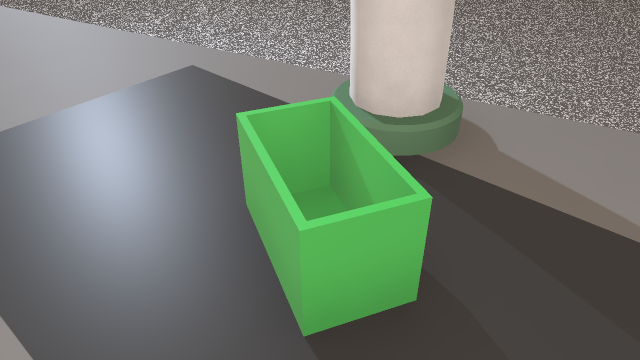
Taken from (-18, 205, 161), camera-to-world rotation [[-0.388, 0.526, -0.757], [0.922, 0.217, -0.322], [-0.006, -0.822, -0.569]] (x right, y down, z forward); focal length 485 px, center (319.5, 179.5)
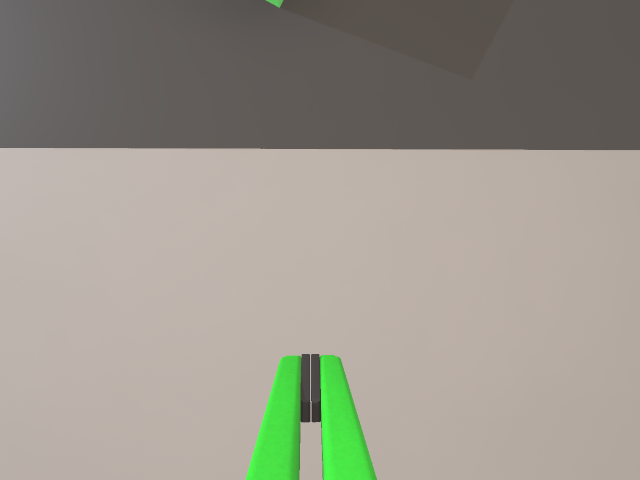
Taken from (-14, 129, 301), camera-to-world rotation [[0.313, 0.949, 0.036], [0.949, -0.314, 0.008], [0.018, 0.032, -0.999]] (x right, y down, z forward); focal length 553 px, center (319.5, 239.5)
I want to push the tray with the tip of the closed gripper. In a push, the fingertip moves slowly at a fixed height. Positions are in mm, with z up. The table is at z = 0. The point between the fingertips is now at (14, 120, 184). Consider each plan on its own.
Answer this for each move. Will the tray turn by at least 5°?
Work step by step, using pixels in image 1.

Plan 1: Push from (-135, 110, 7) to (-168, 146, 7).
Center of mass: (321, 208)
Path: (222, 283) to (331, 256)
Looking along the push, its line passes 16 mm right of the center of mass.
Pushing on the right turns it counterclockwise.
Answer: Yes.

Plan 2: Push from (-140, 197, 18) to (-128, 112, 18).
Center of mass: (321, 208)
Path: (434, 321) to (216, 278)
Looking along the push, its line passes 48 mm left of the center of mass.
Pushing on the left turns it clockwise.
Answer: Yes.

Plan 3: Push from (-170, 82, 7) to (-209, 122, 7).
Center of mass: (321, 208)
Path: (212, 219) to (317, 195)
Looking along the push, its line passes 31 mm left of the center of mass.
Pushing on the left turns it clockwise.
Answer: Yes.
